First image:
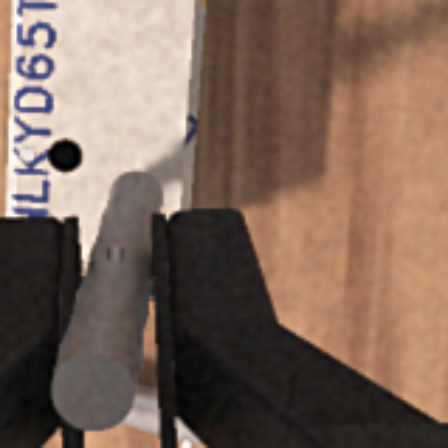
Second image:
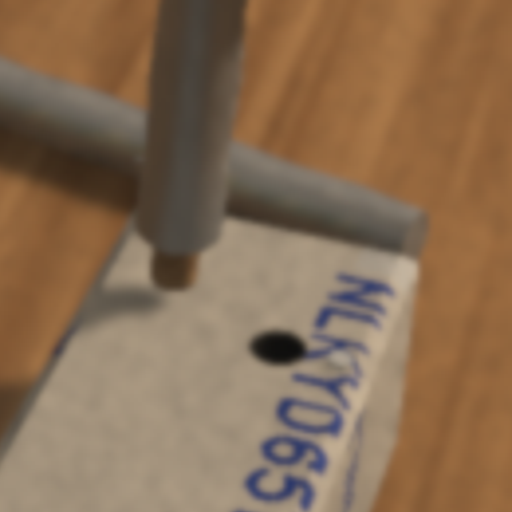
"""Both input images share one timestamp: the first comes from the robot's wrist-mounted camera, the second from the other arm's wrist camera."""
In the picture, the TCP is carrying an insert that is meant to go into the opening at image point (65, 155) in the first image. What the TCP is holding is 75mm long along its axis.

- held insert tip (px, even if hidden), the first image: (138, 188)
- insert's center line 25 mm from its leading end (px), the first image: (127, 234)
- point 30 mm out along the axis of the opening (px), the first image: (53, 227)
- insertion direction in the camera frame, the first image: [0.05, -0.29, 0.96]
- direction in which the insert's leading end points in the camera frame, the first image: [0.11, -0.21, 0.97]
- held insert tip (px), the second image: (173, 276)
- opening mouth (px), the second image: (278, 347)
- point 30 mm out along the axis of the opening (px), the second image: (305, 40)
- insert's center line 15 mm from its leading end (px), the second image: (188, 139)
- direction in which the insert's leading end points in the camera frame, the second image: [-0.11, 0.77, 0.63]
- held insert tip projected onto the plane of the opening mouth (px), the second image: (171, 298)
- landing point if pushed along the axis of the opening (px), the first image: (138, 183)
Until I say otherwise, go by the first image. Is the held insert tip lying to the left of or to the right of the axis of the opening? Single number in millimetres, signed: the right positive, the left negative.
10.4
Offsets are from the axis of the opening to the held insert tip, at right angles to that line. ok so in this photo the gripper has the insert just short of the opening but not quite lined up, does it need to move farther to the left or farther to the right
farther to the left
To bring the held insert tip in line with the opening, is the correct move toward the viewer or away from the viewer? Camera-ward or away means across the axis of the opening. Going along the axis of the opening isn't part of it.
toward
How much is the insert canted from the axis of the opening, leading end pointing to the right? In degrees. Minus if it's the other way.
4
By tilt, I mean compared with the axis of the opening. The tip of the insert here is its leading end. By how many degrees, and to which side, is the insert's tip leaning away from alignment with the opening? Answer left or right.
4 degrees, right
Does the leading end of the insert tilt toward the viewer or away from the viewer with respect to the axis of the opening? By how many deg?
5 degrees away
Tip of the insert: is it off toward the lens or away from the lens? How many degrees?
Away from the lens, 5°
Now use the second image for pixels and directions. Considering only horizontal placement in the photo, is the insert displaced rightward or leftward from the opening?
It's displaced leftward.
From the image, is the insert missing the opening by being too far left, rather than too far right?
Yes
